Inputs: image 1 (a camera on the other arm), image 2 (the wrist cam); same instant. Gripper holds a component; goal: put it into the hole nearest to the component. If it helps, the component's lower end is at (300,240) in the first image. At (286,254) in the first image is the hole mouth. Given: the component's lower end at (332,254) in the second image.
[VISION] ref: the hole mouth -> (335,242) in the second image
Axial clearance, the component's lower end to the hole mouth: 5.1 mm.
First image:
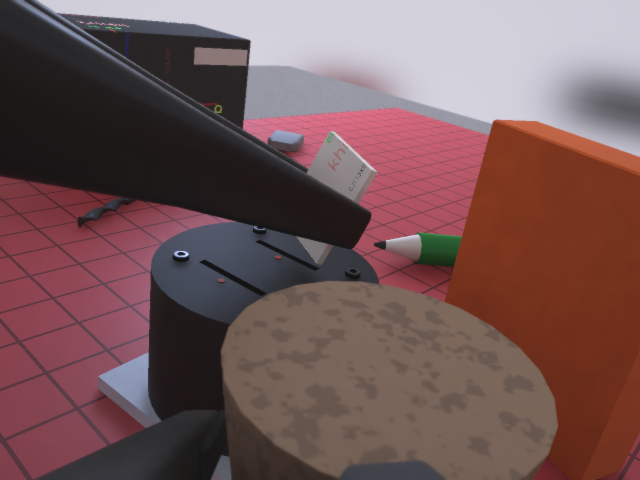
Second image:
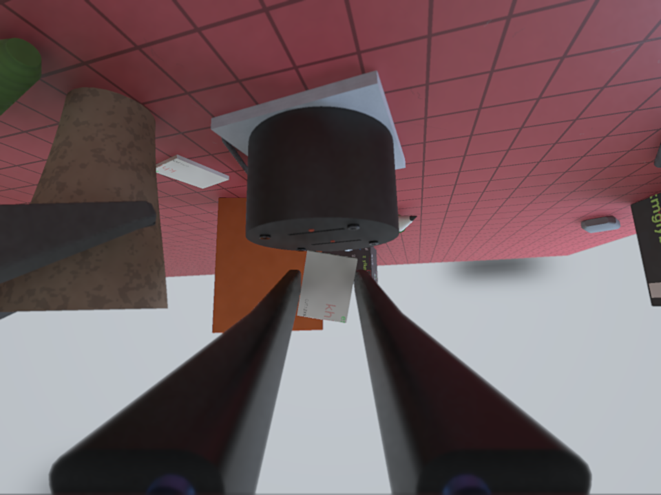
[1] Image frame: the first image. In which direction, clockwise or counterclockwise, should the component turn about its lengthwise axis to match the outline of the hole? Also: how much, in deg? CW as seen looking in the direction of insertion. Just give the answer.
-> Counterclockwise, 21 degrees

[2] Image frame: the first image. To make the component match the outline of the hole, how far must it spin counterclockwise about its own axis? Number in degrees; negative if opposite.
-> 21

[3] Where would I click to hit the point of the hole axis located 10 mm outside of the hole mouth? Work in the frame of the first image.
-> (290,224)

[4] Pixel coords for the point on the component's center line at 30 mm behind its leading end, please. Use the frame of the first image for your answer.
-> (349,156)

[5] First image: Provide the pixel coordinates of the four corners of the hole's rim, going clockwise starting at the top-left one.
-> (254,241), (260,239), (320,268), (315,270)

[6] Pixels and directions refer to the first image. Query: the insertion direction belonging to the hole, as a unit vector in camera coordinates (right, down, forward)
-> [-0.14, 0.90, 0.40]

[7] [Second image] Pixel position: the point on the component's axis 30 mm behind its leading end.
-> (322,314)

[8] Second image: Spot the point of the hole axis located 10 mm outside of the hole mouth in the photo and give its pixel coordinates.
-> (336,263)

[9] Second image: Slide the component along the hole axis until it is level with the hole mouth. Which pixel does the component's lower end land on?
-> (332,243)

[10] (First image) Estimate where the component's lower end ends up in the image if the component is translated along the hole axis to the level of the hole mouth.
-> (298,255)

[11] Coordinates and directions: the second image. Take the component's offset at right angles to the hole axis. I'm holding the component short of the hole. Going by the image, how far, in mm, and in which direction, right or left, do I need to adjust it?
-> 2 mm, right

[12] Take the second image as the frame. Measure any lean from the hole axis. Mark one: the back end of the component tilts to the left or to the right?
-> left

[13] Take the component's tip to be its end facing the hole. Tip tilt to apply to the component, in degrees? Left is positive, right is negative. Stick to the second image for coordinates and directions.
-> +11°
